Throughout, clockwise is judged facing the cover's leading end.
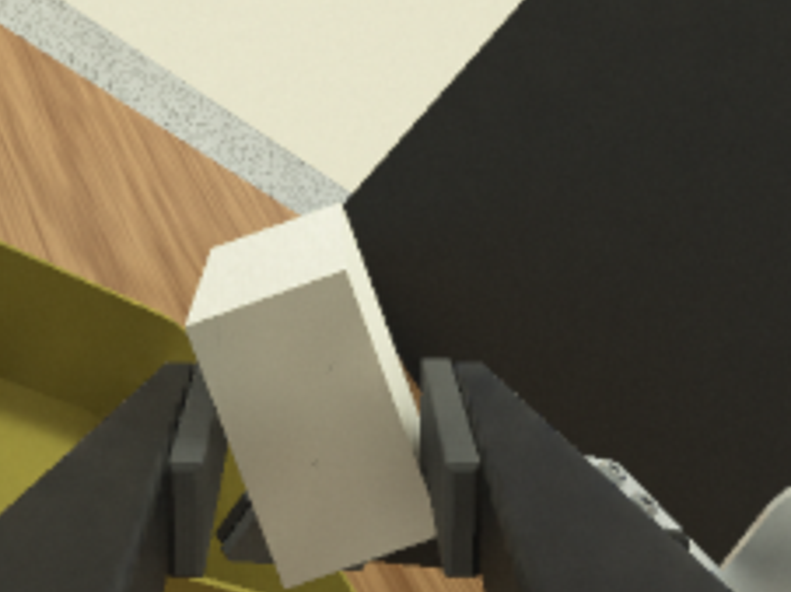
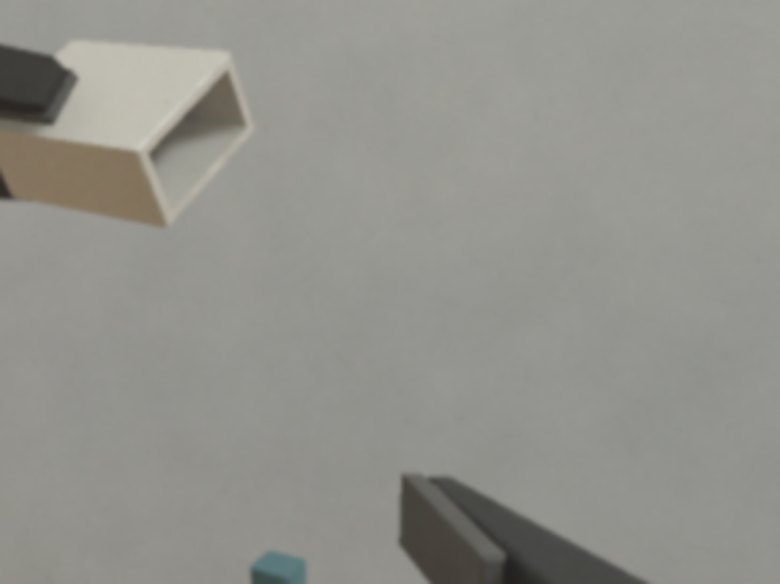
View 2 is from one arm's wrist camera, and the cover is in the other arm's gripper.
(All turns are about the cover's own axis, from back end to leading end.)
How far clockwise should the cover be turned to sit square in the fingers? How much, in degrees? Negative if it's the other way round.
-20
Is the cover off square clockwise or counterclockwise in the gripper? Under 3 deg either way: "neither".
Clockwise
